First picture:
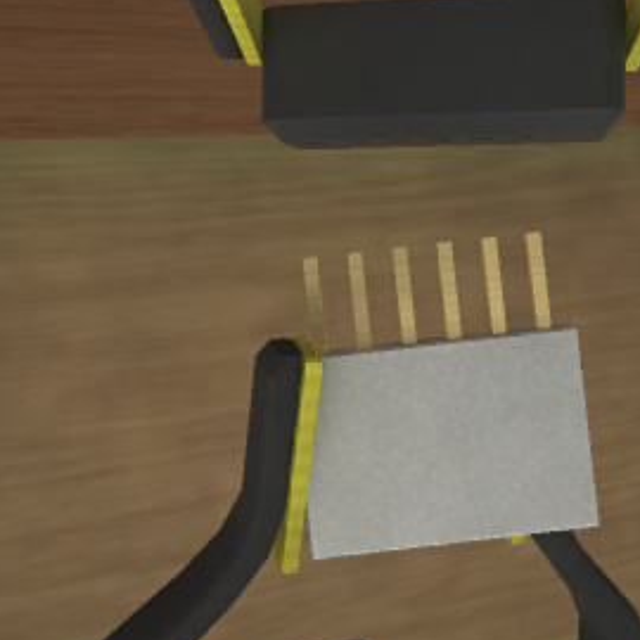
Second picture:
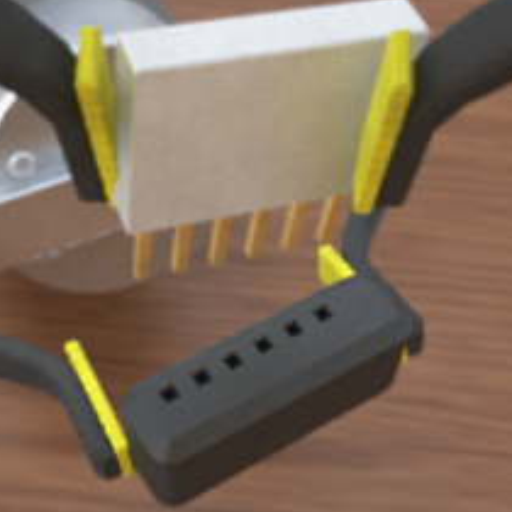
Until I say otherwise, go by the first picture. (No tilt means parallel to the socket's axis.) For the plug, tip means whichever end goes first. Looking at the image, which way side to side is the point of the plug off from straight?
Left
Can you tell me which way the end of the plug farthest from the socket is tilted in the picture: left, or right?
Right
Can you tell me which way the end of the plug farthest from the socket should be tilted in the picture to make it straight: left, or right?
Left
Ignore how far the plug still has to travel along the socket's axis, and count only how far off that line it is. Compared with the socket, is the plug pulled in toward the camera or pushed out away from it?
Pulled in
